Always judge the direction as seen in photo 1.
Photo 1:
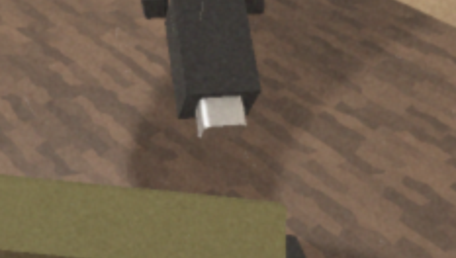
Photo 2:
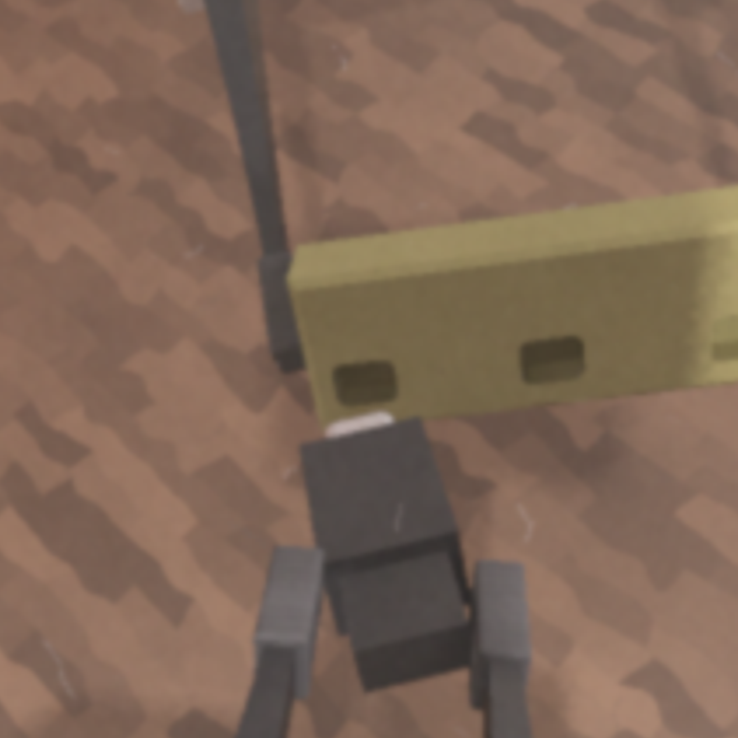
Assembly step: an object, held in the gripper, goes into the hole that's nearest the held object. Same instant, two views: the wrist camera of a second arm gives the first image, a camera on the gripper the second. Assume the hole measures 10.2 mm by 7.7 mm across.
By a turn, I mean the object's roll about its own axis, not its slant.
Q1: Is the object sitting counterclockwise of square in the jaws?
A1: no
